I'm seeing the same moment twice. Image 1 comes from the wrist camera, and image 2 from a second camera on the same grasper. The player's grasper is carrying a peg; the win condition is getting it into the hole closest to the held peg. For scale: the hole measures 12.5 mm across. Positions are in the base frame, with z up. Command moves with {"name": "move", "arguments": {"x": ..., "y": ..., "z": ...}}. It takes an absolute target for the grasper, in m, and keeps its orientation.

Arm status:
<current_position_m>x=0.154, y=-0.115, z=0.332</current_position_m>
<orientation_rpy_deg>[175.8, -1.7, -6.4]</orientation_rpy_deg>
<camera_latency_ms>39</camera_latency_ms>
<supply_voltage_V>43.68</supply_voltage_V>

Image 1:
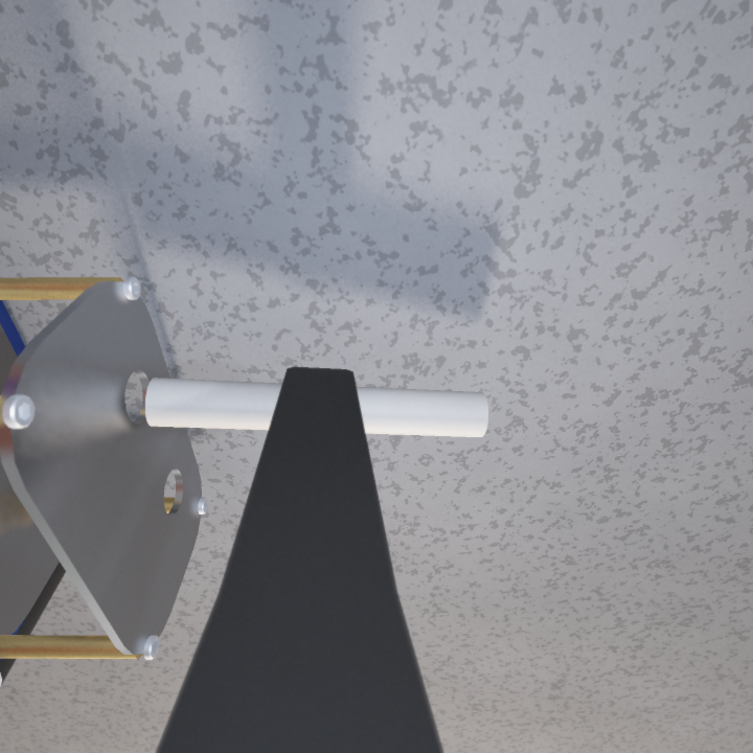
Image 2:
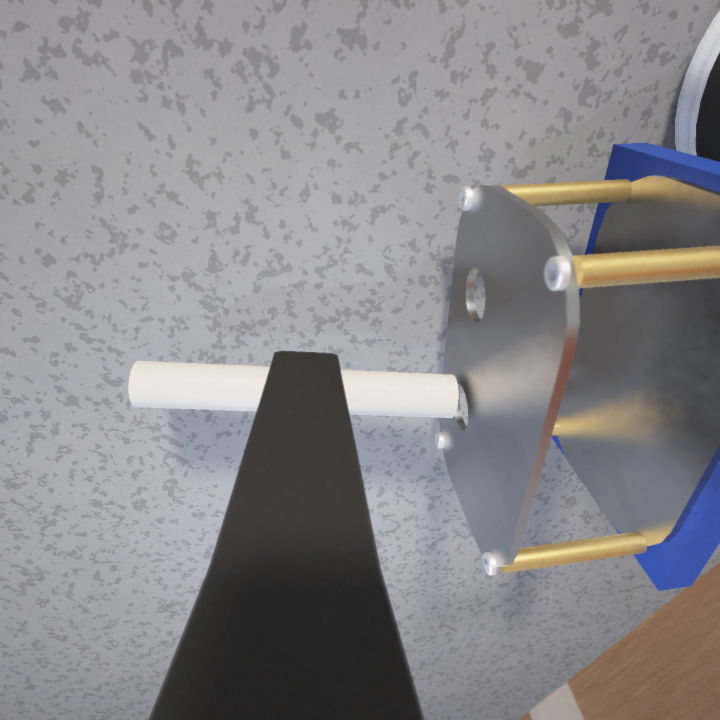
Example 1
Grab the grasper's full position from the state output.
x=0.154, y=-0.115, z=0.332

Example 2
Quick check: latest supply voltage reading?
43.68 V

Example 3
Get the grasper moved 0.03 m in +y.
{"name": "move", "arguments": {"x": 0.154, "y": -0.085, "z": 0.332}}
